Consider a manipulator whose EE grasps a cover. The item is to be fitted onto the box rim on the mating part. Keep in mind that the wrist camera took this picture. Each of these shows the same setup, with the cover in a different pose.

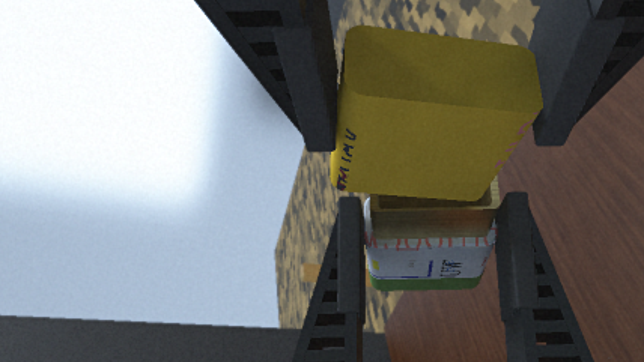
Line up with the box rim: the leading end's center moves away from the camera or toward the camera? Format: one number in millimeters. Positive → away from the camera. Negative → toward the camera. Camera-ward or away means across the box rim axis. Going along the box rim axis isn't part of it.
+1
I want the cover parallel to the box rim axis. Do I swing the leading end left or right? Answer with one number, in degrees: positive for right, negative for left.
+11
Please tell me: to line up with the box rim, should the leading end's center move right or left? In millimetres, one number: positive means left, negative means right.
-7
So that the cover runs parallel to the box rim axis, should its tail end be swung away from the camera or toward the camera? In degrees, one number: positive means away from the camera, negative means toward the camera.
-2
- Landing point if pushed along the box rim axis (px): (407, 189)
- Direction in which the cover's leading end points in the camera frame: [-0.18, 0.40, 0.90]
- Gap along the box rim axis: 10 mm

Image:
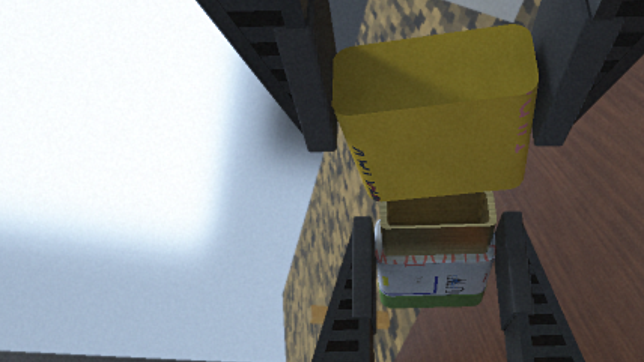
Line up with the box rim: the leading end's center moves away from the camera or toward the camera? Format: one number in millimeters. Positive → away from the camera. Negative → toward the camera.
+5
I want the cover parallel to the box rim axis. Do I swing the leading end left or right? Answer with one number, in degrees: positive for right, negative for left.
-6
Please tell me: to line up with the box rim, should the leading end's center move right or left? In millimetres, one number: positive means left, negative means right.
0
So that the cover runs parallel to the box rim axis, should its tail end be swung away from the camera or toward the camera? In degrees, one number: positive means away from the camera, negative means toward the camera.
+6
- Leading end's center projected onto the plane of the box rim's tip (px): (437, 224)
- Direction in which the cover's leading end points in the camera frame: [0.16, 0.39, 0.91]
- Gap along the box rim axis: 26 mm

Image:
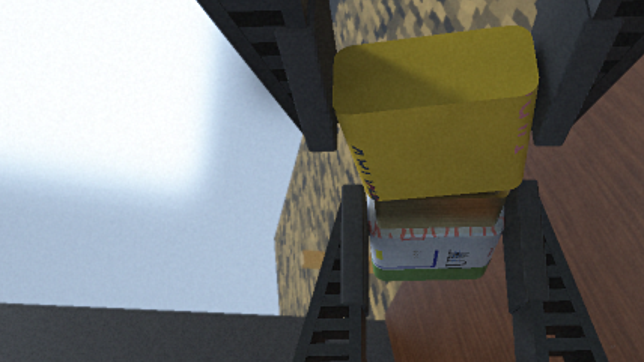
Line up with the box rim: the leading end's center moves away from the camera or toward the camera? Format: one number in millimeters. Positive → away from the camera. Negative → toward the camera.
0
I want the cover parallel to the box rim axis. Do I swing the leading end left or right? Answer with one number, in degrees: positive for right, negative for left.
-8
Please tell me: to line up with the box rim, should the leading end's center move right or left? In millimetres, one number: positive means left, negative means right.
0
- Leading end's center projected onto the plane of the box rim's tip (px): (440, 176)
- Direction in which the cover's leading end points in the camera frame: [0.15, 0.39, 0.91]
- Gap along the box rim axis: 5 mm
